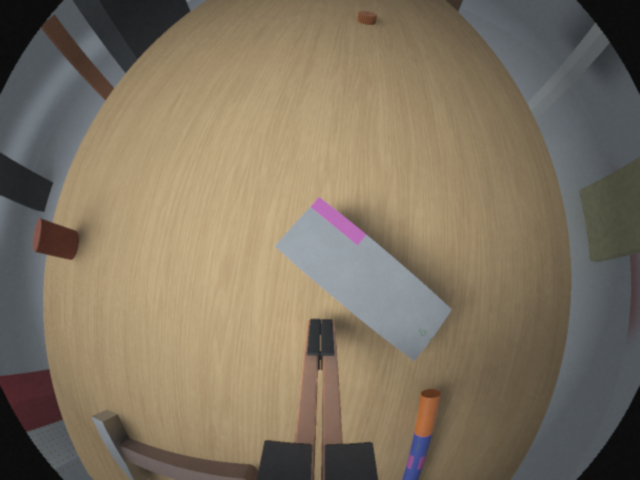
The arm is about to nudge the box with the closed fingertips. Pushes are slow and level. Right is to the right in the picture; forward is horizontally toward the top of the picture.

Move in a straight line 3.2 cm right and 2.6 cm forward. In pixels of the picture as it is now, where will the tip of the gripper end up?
(367, 288)

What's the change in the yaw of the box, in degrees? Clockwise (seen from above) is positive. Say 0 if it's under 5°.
-22
